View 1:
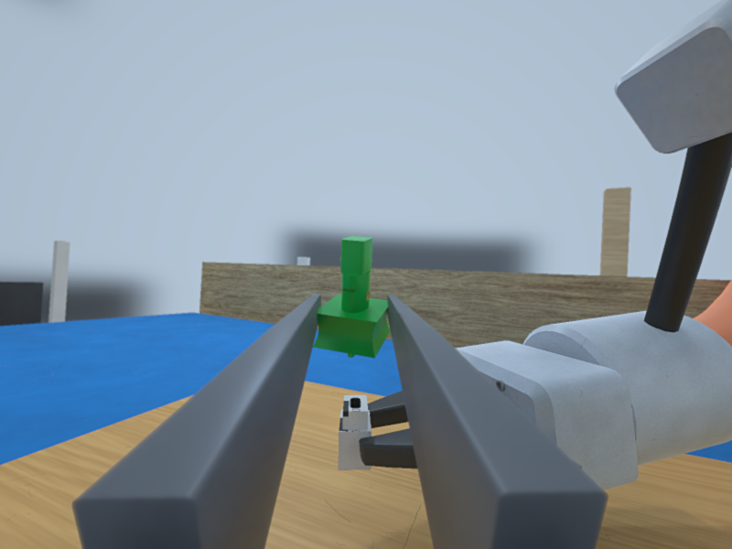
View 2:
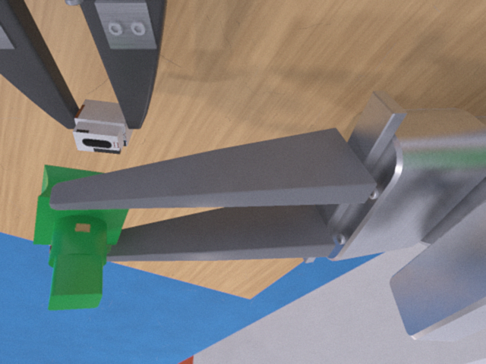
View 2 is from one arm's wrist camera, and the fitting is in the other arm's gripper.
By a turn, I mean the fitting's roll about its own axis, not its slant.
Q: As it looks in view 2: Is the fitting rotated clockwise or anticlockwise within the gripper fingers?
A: clockwise
